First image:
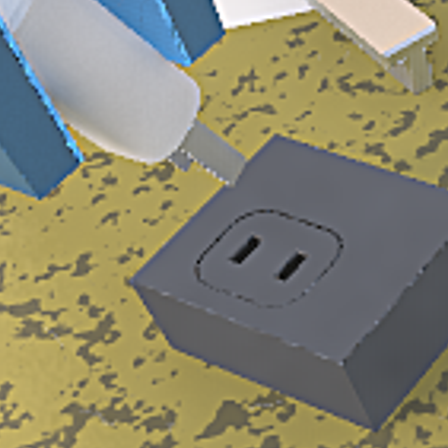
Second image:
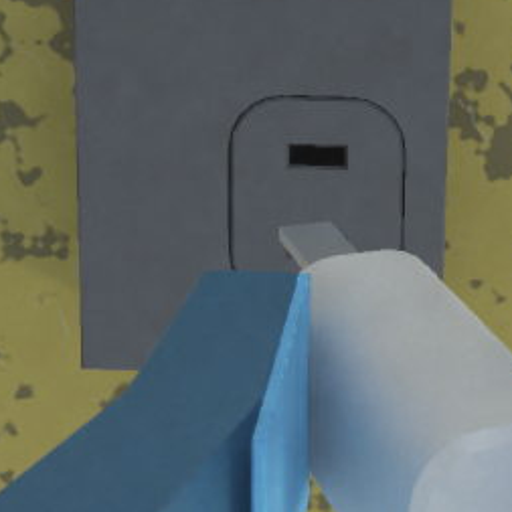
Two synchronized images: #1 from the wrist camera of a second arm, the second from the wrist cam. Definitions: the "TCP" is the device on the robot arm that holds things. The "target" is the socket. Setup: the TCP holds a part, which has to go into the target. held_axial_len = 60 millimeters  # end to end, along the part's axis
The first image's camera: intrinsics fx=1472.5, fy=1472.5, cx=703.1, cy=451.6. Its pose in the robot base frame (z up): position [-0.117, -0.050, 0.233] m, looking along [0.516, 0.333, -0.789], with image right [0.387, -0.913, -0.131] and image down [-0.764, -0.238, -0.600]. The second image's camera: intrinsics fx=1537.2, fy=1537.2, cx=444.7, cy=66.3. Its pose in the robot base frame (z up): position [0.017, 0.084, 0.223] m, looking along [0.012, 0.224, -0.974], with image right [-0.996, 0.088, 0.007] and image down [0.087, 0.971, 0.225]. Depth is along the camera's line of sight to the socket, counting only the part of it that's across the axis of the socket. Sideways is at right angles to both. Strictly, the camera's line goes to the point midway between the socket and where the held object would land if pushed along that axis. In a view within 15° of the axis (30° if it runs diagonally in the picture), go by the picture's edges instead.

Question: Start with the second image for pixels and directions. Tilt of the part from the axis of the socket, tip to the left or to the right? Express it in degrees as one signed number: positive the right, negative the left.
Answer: -22
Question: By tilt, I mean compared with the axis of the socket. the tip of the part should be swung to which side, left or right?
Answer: right
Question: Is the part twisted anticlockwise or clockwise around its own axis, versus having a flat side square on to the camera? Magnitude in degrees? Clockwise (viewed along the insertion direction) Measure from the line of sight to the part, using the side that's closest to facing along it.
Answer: clockwise, 34 deg
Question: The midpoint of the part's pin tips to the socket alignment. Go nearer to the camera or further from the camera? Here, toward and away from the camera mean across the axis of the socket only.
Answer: nearer
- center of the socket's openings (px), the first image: (268, 257)
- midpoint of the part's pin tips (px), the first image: (215, 165)
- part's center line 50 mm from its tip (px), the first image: (26, 23)
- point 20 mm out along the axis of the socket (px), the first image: (232, 186)
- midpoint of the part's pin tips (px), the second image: (303, 279)
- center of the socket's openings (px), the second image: (316, 202)
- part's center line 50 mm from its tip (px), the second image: (466, 490)
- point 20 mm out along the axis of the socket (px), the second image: (304, 253)
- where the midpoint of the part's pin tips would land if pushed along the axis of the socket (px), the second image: (319, 211)
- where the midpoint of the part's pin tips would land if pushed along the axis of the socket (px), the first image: (263, 256)
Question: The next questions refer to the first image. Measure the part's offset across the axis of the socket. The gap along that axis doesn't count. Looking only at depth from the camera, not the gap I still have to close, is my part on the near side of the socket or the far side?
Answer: It's on the far side.
